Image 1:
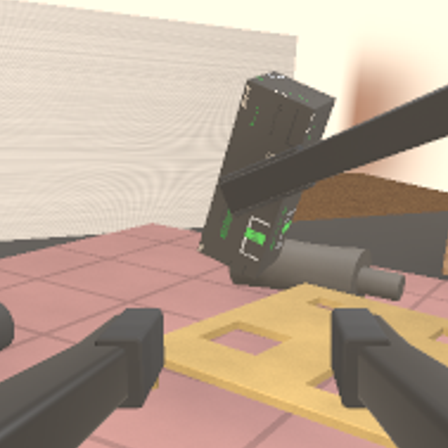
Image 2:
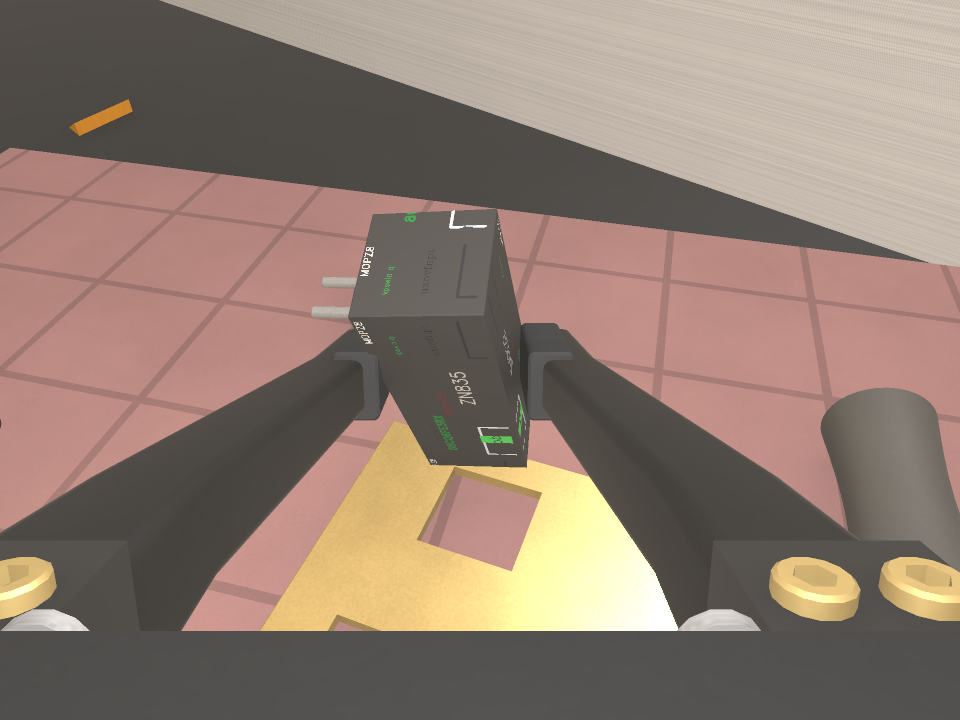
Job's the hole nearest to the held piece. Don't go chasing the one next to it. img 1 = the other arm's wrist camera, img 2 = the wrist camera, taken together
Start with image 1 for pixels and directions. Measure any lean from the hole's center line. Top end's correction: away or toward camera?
away
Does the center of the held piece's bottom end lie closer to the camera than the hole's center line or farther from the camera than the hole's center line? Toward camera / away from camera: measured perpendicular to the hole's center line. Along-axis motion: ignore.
Farther
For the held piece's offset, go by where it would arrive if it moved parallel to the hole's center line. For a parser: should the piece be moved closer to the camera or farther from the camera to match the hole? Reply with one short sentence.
It should be moved closer to the camera.
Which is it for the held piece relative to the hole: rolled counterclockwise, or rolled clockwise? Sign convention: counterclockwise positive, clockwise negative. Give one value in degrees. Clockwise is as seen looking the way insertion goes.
13
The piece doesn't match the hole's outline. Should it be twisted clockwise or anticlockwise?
clockwise
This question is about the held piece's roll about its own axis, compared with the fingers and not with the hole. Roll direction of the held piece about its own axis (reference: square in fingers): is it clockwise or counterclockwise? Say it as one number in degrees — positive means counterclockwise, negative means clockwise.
-6
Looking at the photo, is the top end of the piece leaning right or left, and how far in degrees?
Right, 13°
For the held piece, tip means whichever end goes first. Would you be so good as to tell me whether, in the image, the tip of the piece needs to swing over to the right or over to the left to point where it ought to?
It needs to swing 13° over to the right.
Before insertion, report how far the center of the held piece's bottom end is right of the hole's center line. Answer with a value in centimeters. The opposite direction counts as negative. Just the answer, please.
-0.5
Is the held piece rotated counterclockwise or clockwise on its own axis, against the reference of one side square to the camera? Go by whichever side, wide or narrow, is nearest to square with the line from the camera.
Clockwise
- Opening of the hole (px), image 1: [246, 337]
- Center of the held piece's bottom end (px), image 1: [238, 254]
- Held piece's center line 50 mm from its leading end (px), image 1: [281, 124]
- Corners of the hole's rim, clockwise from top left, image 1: [197, 336], [238, 320], [293, 337], [255, 355]
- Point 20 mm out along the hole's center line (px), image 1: [250, 286]
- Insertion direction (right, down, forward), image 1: [-0.08, 0.93, 0.35]
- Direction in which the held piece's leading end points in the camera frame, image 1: [-0.30, 0.79, 0.54]
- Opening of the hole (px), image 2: [481, 515]
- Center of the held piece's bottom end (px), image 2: [483, 422]
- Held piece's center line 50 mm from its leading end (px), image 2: [439, 301]
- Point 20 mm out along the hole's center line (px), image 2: [481, 467]
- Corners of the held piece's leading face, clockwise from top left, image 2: [443, 381], [533, 382], [526, 468], [430, 465]
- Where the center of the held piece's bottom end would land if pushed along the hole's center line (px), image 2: [482, 499]
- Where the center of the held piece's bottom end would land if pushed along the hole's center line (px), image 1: [233, 334]
